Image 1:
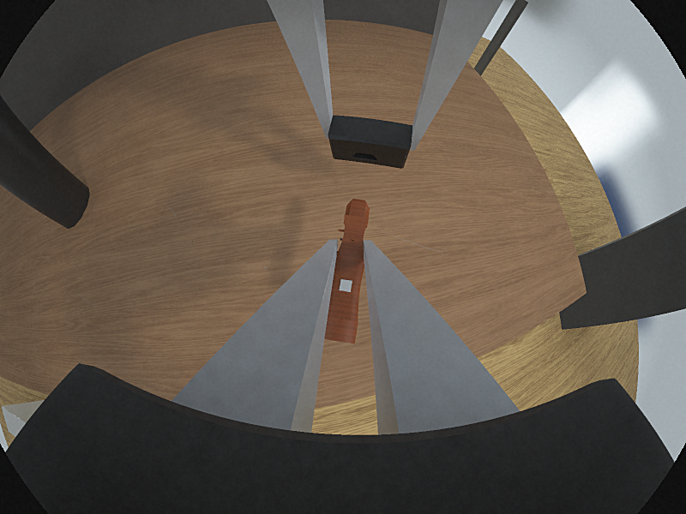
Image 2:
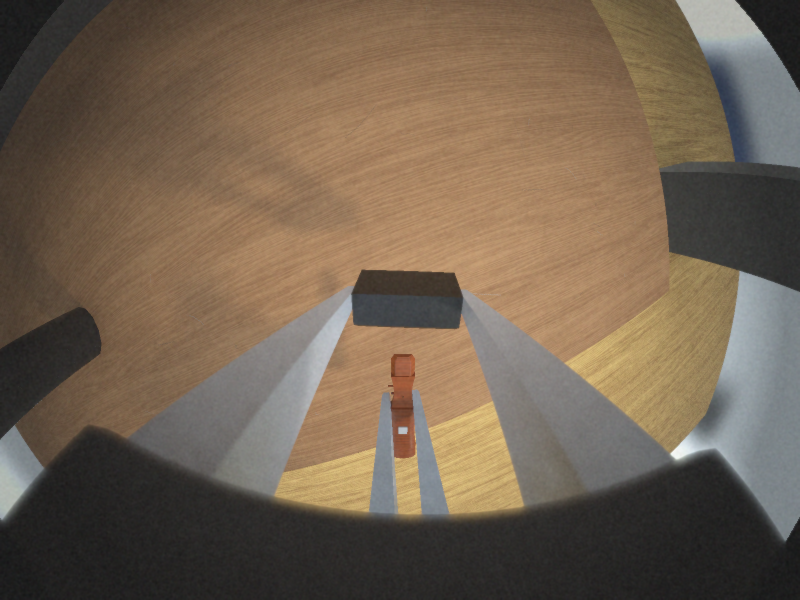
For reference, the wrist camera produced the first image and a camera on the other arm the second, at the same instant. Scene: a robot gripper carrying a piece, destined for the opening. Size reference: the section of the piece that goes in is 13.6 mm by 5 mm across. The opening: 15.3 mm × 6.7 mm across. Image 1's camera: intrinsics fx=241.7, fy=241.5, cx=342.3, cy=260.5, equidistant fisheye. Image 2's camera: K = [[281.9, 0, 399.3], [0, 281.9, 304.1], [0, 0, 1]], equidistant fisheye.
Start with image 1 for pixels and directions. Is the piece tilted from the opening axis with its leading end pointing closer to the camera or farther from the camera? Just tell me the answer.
Farther
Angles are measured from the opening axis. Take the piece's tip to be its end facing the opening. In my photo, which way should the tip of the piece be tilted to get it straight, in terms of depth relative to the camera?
Toward the camera
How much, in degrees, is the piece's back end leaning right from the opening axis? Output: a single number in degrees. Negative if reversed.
1
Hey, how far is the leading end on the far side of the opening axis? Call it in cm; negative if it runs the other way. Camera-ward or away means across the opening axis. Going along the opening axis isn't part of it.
0.13
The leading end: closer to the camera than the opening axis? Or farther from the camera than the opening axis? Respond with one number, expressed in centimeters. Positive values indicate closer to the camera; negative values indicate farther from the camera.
-0.13
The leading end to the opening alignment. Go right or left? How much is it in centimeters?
0.10 cm left
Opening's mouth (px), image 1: (364, 156)
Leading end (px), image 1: (359, 200)
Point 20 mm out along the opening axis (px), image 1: (360, 184)
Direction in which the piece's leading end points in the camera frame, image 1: [0.16, -0.94, 0.29]
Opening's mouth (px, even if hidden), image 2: (402, 310)
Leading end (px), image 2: (403, 355)
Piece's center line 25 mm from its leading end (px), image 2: (402, 392)
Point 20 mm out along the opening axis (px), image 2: (401, 342)
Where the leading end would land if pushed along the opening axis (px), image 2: (404, 308)
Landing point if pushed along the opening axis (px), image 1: (366, 157)
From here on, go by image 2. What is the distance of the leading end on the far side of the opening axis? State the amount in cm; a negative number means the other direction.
0.14
